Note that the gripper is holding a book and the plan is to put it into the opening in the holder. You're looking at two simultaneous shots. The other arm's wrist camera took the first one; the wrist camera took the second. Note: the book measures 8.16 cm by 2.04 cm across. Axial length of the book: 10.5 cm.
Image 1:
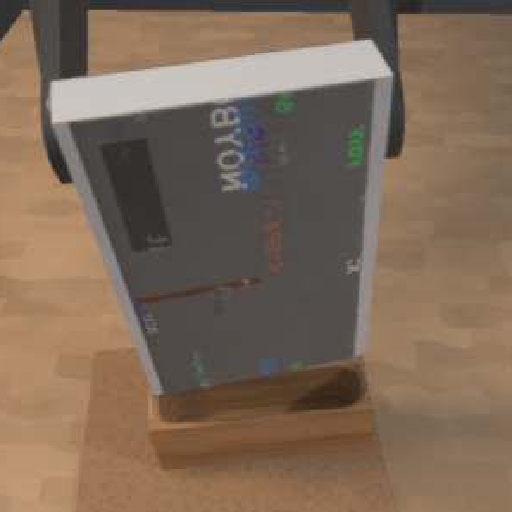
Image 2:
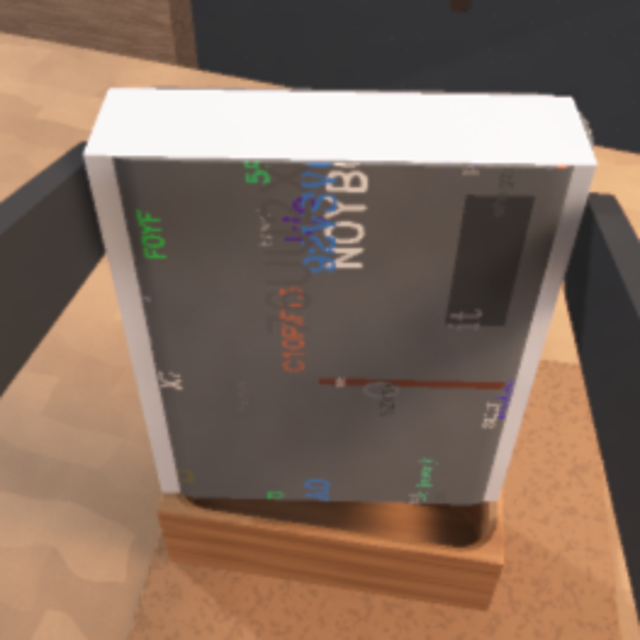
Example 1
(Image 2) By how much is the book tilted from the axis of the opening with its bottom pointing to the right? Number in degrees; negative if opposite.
0
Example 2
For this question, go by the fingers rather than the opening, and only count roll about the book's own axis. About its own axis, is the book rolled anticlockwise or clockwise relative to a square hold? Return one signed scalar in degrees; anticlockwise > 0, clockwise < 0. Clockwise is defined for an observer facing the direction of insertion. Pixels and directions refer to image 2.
7
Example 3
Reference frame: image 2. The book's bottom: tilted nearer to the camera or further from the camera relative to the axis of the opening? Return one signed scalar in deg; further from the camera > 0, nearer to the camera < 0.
-1
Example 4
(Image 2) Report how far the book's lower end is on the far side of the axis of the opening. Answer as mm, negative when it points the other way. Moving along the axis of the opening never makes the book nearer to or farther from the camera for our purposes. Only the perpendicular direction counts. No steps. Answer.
-3.1
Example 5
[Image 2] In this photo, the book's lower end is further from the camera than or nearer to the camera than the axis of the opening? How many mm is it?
Nearer, 3.1 mm
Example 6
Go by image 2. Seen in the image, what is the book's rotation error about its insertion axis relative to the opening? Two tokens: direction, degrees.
anticlockwise 7
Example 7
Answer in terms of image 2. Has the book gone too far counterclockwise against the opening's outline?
Yes
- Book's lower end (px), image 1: (256, 355)
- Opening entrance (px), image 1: (260, 390)
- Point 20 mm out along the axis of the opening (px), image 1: (255, 358)
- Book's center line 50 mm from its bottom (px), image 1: (242, 254)
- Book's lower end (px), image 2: (331, 461)
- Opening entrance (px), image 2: (333, 485)
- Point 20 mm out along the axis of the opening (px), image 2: (334, 445)
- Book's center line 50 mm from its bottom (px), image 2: (335, 334)
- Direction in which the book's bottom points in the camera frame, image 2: [0.00, 0.77, 0.64]
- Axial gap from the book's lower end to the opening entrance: 17.8 mm
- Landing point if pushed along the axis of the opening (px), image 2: (331, 496)
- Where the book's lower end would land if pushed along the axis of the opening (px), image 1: (259, 384)
